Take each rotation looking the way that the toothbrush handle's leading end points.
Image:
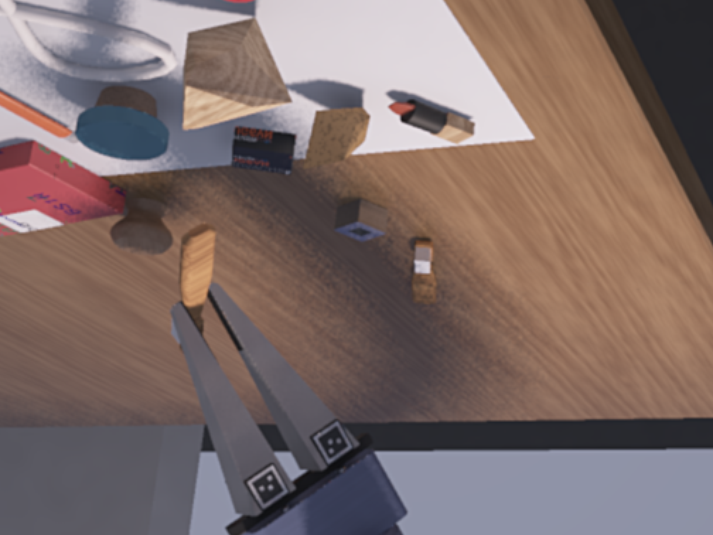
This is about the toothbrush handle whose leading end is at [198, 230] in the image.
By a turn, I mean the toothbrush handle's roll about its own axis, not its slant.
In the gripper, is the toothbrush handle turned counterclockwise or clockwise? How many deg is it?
counterclockwise, 2°
